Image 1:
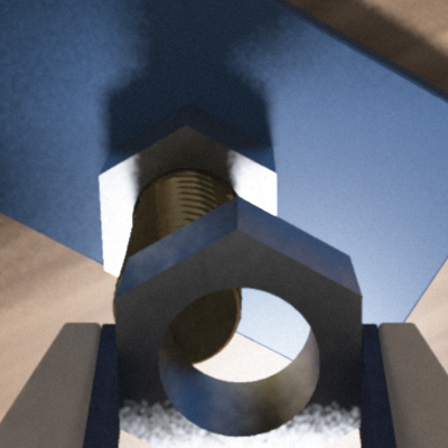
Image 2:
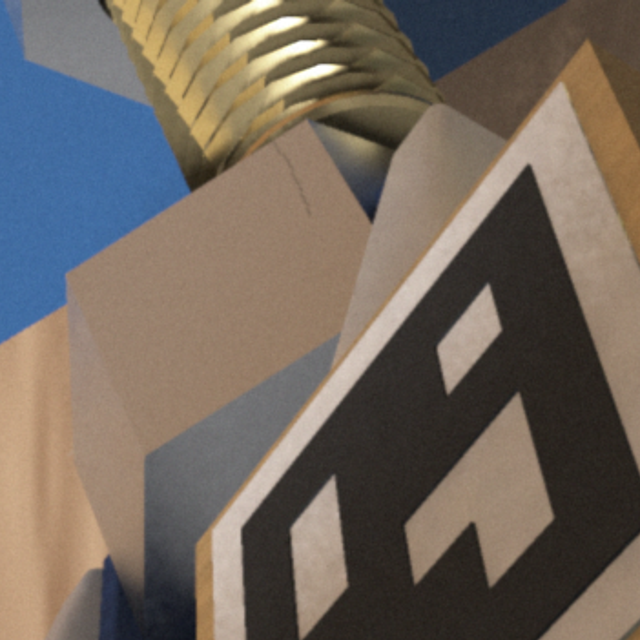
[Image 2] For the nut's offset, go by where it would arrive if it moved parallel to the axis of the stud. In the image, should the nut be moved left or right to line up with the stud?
Right

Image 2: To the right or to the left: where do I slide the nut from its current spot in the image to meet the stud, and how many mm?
To the right, 6.2 mm

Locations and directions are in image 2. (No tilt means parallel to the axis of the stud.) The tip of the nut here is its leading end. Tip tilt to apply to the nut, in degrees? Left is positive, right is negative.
-3°

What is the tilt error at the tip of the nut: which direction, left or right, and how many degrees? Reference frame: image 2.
Left, 3°

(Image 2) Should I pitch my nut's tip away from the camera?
Yes.

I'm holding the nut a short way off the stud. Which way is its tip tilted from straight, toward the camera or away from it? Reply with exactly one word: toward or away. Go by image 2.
toward

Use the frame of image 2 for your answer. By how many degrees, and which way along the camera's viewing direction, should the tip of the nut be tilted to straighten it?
3° away from the camera

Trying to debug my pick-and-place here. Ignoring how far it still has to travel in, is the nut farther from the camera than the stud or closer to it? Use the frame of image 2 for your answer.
Farther
